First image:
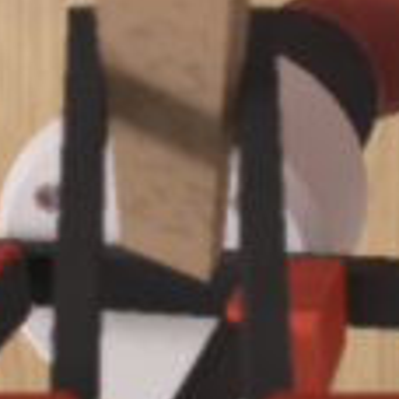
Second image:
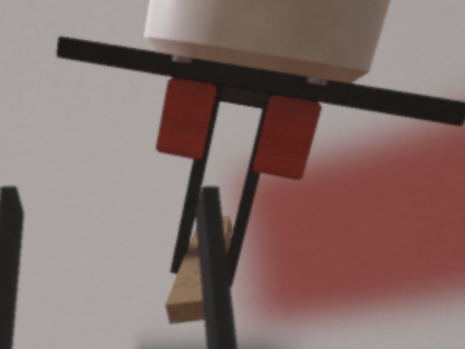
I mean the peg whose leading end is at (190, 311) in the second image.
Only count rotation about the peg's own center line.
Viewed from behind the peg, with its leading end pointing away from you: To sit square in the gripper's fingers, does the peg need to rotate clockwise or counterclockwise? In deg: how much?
counterclockwise, 23.7°
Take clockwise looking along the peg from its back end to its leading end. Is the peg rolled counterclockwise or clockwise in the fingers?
clockwise
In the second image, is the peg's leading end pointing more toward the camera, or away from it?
toward
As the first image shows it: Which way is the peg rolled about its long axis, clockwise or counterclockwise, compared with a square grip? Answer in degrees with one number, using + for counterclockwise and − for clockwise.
-23.7
